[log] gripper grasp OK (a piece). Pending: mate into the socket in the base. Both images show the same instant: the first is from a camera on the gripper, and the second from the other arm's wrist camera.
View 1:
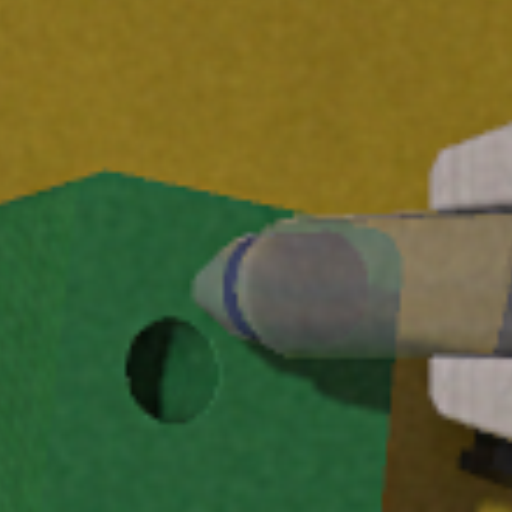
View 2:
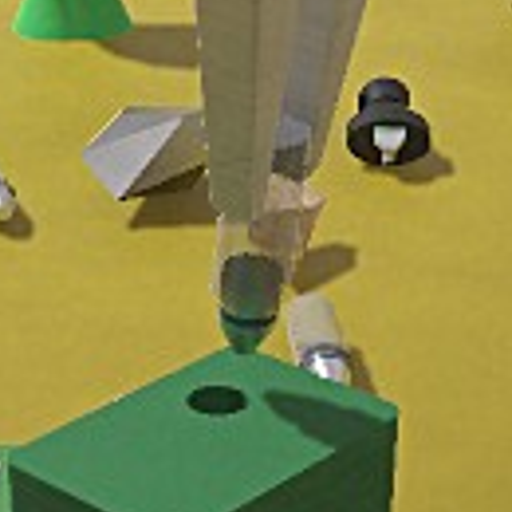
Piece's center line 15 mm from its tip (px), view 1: [364, 285]
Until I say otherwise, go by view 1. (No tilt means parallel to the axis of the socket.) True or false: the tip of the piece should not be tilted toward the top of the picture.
True
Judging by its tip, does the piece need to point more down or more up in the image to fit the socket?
down
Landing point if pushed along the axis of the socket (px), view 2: [242, 383]
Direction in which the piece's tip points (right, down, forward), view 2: [-0.06, 0.75, 0.66]
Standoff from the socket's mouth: 5 mm
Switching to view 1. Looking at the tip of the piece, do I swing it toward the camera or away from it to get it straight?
Away
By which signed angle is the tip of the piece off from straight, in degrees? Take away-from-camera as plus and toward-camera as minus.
-8°
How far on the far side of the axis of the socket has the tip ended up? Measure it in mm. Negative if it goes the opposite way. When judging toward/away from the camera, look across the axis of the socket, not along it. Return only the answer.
1
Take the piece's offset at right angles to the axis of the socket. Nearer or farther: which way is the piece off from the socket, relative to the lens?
Farther
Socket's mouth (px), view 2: [218, 400]
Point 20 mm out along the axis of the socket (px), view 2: [219, 249]
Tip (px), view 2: [243, 348]
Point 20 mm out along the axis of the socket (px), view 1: [338, 348]
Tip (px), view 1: [208, 289]
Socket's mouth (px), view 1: [173, 371]
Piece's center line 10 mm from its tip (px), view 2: [251, 281]
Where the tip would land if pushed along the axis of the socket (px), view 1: [172, 296]
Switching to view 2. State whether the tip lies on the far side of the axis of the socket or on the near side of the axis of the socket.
Far side
